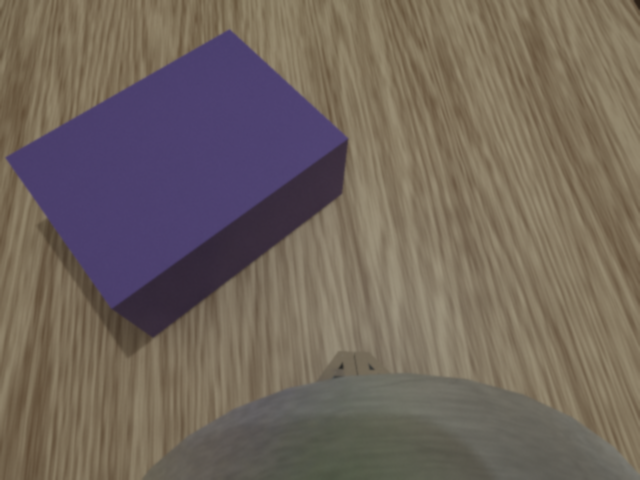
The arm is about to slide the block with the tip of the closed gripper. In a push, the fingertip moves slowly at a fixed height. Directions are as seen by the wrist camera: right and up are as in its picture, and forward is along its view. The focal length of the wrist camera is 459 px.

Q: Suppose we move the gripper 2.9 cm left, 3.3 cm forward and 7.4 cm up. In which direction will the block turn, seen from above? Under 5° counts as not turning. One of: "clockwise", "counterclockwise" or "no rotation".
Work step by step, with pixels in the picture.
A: The push goes from (352, 365) to (261, 122).
In the picture, it goes mostly up.
The center of mass is at (192, 177). Projected to the push's height, it's at (195, 183).
The push's line passes right of the center of mass.
Pushing up, right of the center of mass, turns it counterclockwise.
Answer: counterclockwise
